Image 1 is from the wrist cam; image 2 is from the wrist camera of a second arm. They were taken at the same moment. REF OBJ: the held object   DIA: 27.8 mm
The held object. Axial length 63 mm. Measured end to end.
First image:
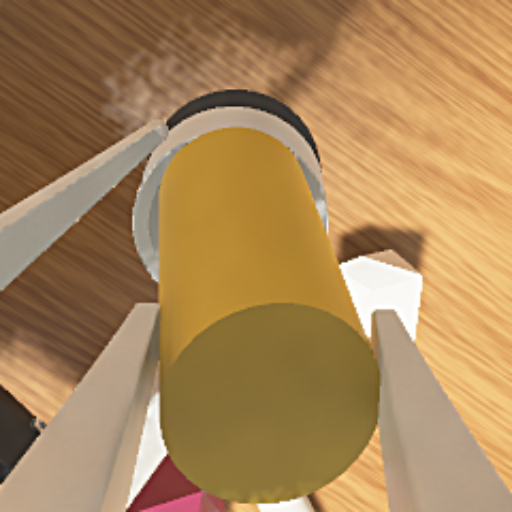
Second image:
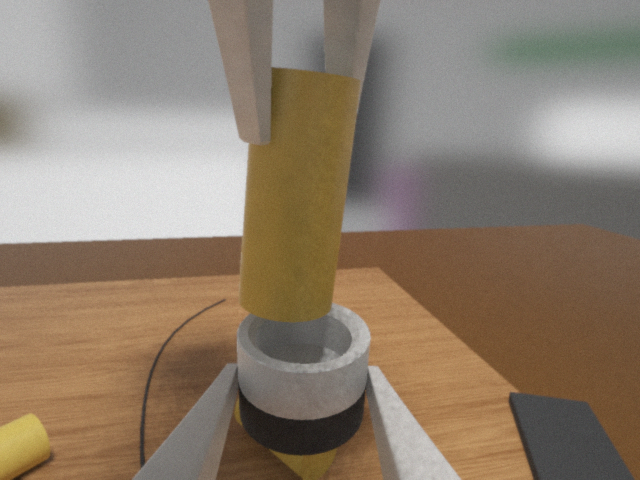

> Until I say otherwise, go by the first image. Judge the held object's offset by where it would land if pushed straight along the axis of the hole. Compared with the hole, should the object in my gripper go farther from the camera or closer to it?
It should go farther from the camera.
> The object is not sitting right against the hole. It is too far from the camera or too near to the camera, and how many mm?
Too near to the camera, by 8.3 mm.
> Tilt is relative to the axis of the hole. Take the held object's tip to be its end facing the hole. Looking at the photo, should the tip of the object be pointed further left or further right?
It should be pointed further right.
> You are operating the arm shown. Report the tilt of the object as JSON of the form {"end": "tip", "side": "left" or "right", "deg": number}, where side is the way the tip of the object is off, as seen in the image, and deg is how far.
{"end": "tip", "side": "left", "deg": 6}
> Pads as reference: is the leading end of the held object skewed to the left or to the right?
Left
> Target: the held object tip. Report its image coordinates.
(233, 197)
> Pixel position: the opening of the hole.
(231, 224)
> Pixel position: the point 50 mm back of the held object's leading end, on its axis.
(261, 345)
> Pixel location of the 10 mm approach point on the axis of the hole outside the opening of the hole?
(229, 247)
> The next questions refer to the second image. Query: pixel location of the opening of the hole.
(304, 329)
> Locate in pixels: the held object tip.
(285, 300)
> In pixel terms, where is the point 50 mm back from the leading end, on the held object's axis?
(302, 128)
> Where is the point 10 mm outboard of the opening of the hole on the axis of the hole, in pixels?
(304, 299)
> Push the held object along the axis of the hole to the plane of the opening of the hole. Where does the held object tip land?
(285, 318)
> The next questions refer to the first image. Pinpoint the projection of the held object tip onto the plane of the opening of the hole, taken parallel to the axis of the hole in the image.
(234, 184)
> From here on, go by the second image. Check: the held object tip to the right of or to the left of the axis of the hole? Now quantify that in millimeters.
Left, 5.6 mm
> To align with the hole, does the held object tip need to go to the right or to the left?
Right
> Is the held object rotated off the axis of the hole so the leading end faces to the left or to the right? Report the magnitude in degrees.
Left, 4°
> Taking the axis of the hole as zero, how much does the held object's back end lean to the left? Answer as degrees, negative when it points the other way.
-4
